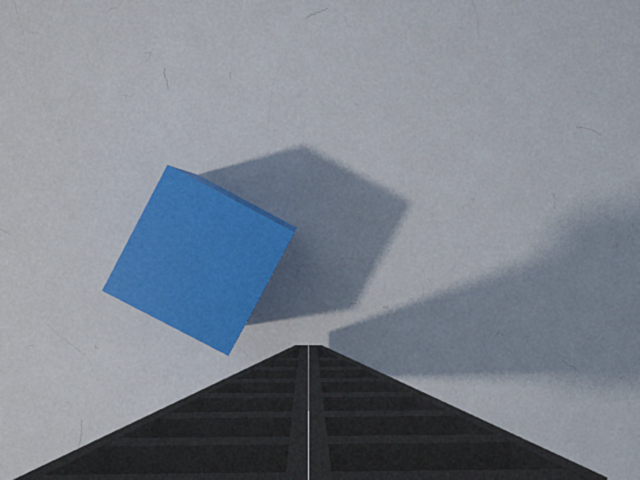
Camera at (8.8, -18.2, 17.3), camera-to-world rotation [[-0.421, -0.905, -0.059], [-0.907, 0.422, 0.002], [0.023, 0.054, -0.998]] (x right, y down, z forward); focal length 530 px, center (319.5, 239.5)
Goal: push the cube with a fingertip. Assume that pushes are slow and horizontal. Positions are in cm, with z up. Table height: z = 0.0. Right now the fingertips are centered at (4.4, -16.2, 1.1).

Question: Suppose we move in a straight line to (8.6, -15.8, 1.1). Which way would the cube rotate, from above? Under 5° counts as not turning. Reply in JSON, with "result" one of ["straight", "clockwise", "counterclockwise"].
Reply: {"result": "counterclockwise"}

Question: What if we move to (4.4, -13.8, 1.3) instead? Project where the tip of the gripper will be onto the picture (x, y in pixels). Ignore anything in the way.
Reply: (237, 402)
